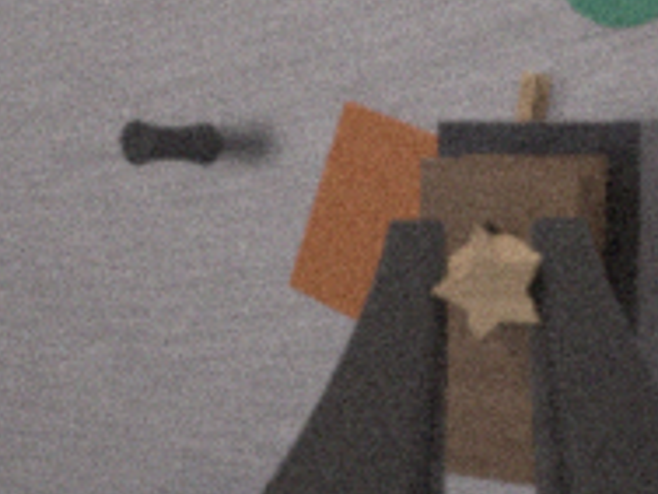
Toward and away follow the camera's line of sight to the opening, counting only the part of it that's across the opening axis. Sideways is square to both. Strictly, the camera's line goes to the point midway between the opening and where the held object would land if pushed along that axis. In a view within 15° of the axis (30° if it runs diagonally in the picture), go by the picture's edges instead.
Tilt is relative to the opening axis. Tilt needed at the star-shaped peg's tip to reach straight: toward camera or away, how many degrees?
Toward, 21°
